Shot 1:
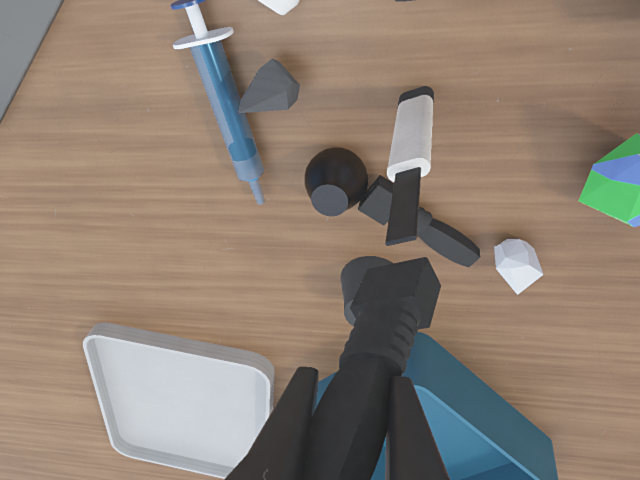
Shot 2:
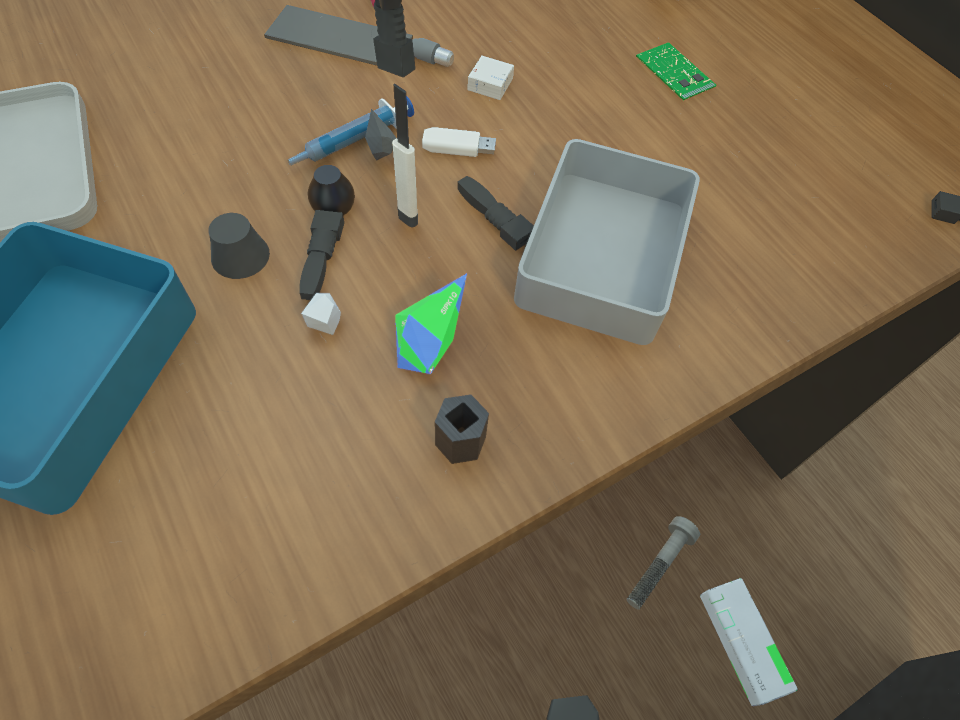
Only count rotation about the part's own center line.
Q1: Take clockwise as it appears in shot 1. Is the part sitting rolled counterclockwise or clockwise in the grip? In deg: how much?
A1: 30 degrees counterclockwise

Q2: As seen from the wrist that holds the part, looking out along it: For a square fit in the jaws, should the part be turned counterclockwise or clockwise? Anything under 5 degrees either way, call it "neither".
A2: clockwise

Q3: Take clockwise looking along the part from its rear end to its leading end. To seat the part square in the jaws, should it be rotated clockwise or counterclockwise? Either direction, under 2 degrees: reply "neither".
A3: clockwise
